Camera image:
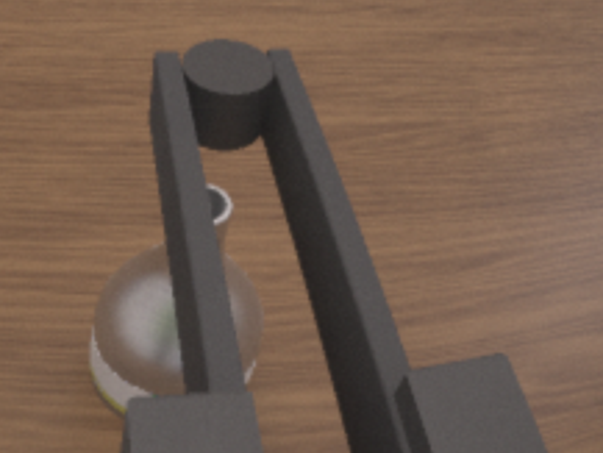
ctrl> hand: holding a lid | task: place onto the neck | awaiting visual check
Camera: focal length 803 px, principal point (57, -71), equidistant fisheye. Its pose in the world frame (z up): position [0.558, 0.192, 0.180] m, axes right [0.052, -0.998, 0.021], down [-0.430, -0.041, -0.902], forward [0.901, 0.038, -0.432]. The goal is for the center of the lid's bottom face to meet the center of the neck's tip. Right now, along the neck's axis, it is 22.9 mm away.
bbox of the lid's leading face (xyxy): [175, 95, 263, 152]
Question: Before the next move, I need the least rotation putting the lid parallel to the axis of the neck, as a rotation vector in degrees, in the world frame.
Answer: [1, 1, 0]
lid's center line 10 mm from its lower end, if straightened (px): (226, 83)
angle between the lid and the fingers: 90°
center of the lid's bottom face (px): (219, 122)
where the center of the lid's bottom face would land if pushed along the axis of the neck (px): (205, 201)
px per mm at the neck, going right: 4.5
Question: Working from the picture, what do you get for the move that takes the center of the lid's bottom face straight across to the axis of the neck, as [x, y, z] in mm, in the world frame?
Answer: [-0.6, 0.6, 0.0]
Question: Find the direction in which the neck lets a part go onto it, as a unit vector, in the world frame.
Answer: [0.00, 0.00, -1.00]
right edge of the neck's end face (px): (232, 208)
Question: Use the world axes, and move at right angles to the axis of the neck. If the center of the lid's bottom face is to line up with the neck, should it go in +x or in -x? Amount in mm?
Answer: -x, 0.6 mm
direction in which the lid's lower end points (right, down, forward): [0.00, 0.89, 0.45]
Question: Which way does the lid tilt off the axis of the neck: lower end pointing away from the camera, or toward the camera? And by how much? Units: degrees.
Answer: away, 1°
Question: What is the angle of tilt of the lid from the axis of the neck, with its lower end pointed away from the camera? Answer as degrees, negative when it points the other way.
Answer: 1
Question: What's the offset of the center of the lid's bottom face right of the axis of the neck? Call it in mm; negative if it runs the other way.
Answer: 0.5
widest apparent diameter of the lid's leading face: 88 px
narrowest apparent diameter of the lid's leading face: 56 px
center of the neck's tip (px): (202, 203)
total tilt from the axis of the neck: 2°
